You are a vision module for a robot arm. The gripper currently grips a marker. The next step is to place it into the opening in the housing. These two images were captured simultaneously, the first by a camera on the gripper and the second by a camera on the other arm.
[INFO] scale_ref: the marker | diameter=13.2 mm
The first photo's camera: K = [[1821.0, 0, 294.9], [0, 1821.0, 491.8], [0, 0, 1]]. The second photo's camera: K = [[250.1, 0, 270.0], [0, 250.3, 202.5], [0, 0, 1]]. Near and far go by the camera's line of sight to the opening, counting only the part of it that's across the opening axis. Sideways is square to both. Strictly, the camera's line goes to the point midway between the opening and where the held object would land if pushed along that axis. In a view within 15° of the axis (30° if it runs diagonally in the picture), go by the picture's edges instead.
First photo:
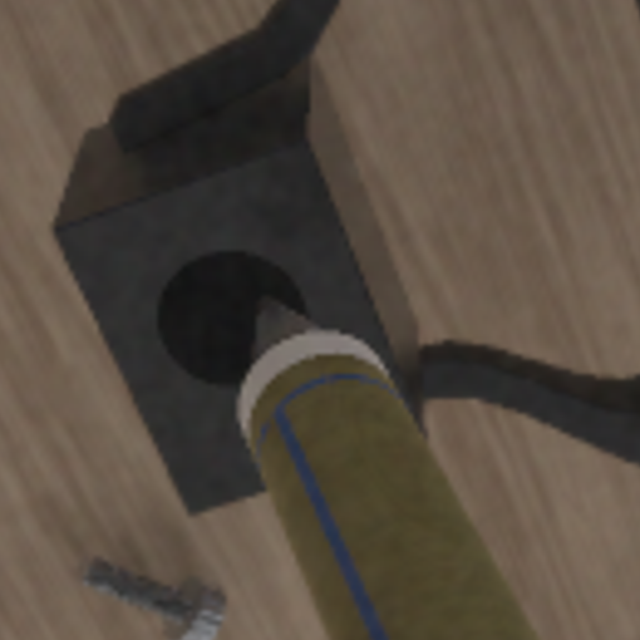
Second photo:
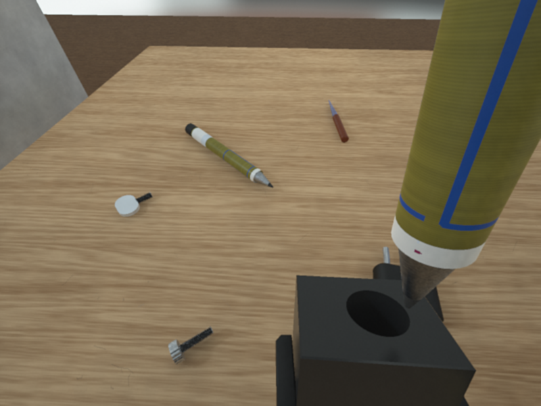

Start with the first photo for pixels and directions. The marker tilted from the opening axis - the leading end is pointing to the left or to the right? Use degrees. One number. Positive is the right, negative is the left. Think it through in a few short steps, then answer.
Leading end at (265,301)
50 mm back along its center line: (409,596)
If it were straight, that would be at (242,600)
The difference has a component of 167.1 px to the right
At about 14.01 px/mm, that's 167.1 / 14.01 = 11.9 mm
Its back end leans asin(11.9 / 50) = 14° that way, so its leading end points to the left
=> -14
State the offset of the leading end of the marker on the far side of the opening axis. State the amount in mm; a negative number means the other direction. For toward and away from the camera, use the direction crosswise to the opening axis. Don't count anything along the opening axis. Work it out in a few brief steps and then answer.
The first photo: leading end at (265,301), opening at (232,320)
The second photo: leading end at (407,305), opening at (376,311)
Let g be the gap along the axis, d the offset away from the first photo's camera, and s the offset to the right in the first photo
s ≈ 3.1 mm
In the first photo it looks -2.1 mm out along the axis: 0.43 g + 0.9 d - 0.02 s = -2.1
In the second photo it looks 3.4 mm out along the axis: 0.75 g + 0.01 d - 0.66 s = 3.4
Solving: g = 7.3 mm, d = -5.8 mm
=> -5.8
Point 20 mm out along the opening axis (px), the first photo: (221,416)
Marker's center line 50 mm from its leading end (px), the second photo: (506,35)
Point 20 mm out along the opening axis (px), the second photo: (392,242)
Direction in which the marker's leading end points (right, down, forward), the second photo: [0.10, 0.82, 0.57]
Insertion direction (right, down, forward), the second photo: [-0.01, 0.92, 0.38]
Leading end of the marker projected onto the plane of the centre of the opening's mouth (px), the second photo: (401,330)
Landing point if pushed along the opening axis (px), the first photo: (268,270)
